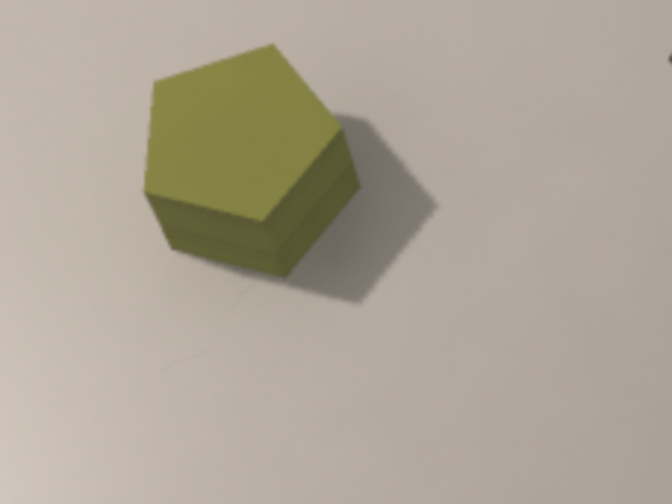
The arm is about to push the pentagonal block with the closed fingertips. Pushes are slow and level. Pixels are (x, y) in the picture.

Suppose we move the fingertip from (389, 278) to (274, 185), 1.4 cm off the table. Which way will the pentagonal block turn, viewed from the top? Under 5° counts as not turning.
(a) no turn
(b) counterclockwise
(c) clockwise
a
